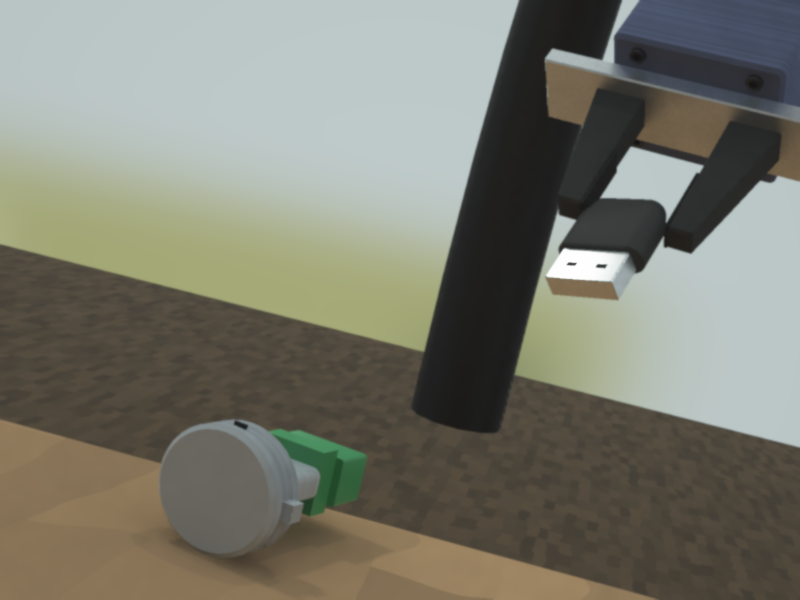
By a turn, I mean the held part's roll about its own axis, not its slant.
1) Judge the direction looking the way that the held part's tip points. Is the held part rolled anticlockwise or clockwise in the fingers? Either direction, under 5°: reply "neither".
clockwise
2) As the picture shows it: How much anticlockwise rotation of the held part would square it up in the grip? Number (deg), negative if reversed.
-17.3
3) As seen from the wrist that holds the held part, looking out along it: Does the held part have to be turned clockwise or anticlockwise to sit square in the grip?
anticlockwise
